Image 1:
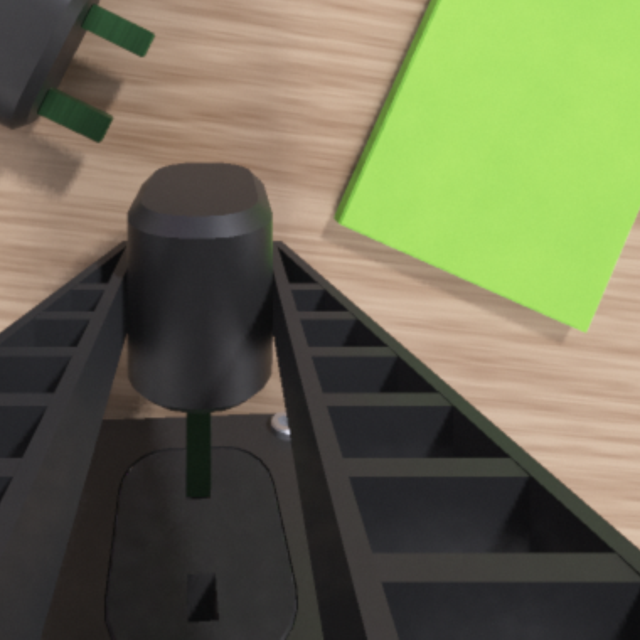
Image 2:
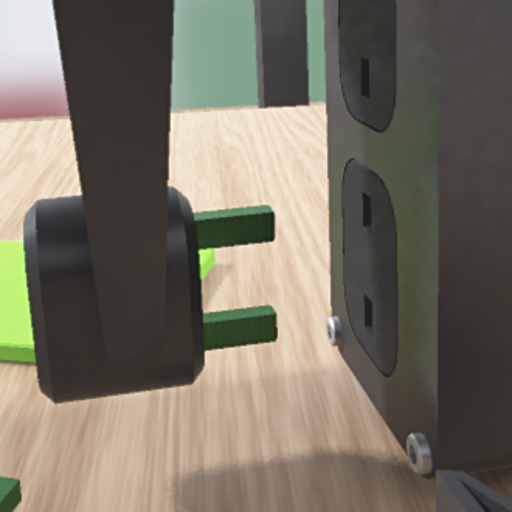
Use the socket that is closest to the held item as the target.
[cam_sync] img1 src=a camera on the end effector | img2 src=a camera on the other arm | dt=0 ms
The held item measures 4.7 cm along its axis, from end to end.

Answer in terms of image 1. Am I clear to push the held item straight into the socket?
No. Roll the held item 5 deg counterclockwise, as seen from its rear end. Then push it straight in.
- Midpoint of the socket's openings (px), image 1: (199, 533)
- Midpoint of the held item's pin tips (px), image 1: (201, 432)
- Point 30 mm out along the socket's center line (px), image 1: (202, 376)
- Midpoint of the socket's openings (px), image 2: (367, 264)
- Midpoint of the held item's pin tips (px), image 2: (274, 273)
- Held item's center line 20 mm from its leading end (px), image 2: (175, 285)
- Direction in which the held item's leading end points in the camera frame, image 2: [0.98, -0.09, 0.16]
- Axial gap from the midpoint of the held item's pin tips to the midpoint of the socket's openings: 19 mm
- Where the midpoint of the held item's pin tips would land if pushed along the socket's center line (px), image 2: (367, 263)
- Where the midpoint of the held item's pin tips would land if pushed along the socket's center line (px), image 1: (199, 534)
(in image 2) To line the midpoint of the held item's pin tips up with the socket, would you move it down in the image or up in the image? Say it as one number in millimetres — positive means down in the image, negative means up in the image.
0
